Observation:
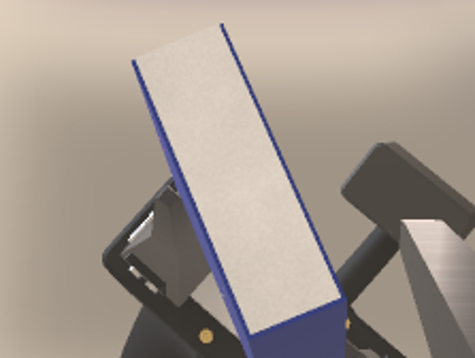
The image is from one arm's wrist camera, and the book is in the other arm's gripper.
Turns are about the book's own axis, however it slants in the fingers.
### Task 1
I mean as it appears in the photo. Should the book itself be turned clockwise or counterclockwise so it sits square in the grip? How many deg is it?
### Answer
Counterclockwise, 26 degrees
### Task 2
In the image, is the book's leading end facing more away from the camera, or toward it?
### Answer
Toward
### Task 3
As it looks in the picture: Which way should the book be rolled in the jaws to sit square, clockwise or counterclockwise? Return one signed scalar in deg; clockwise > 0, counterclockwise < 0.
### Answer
-26
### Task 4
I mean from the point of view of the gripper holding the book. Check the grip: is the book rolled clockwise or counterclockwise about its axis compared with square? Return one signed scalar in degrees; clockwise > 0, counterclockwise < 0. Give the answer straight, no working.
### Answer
-26
